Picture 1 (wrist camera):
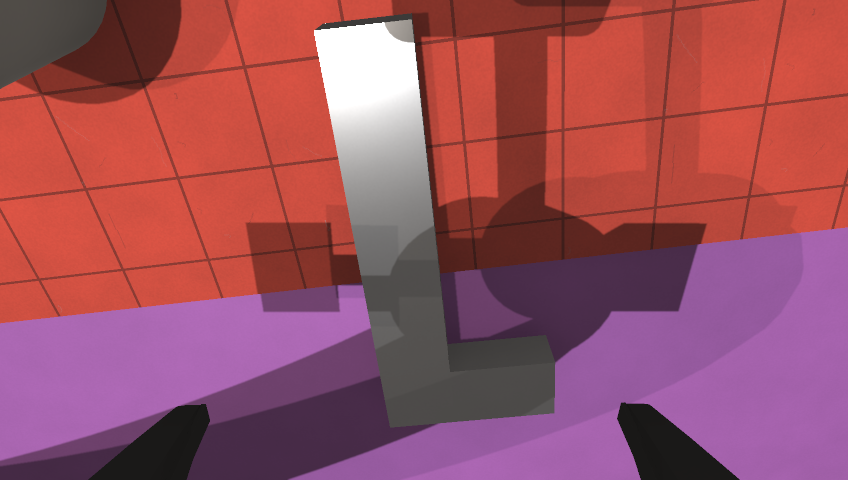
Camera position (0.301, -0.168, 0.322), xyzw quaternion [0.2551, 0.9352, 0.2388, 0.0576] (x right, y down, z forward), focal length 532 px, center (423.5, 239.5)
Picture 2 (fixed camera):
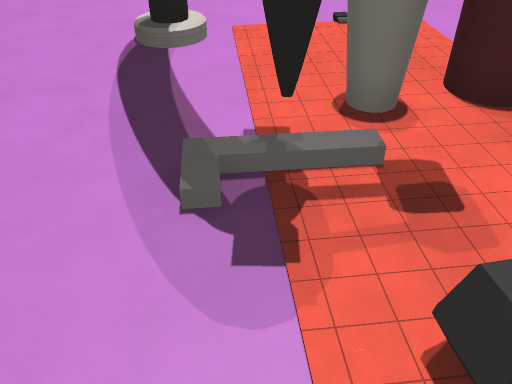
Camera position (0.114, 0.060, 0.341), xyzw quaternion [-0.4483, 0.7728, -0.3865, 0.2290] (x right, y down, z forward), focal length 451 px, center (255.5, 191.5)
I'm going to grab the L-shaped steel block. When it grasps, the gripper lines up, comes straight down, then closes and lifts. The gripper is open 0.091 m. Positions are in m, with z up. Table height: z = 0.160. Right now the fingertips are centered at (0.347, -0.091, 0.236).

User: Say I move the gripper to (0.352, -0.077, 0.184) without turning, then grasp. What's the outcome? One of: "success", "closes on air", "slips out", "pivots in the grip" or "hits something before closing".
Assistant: closes on air
